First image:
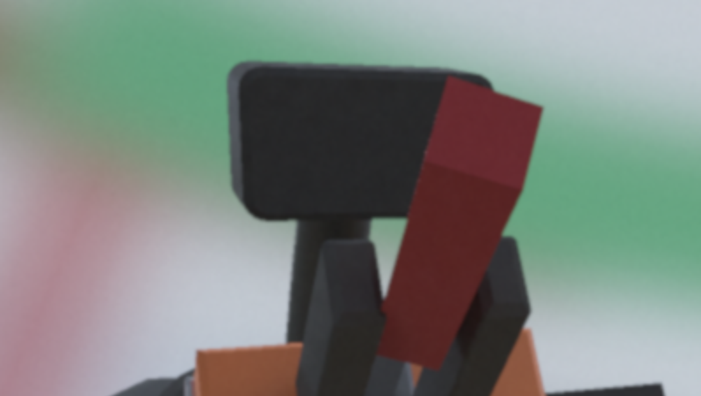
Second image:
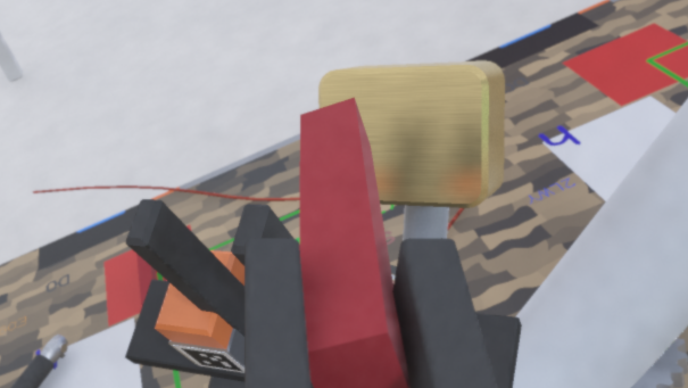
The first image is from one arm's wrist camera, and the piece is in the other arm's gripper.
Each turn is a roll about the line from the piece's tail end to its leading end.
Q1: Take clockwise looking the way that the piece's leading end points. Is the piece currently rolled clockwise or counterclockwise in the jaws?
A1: Counterclockwise
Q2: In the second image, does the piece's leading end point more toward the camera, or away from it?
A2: Away
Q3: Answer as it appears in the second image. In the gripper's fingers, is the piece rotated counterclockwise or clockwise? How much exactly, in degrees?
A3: Counterclockwise, 21°
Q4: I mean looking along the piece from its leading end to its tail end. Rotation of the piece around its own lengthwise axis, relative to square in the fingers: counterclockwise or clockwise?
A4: Clockwise
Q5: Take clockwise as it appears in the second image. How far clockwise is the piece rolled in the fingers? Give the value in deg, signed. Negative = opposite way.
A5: -21
